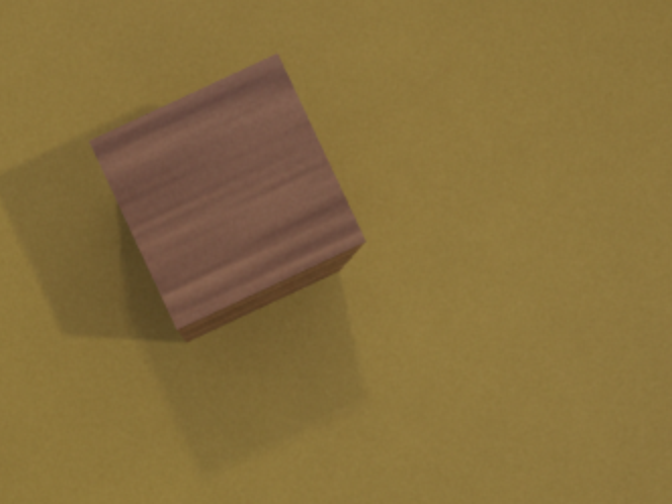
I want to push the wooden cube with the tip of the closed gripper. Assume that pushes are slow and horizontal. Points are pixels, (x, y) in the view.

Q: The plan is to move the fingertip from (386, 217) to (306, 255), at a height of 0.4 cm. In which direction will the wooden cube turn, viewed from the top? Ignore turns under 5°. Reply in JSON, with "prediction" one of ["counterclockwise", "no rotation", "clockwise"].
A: {"prediction": "clockwise"}
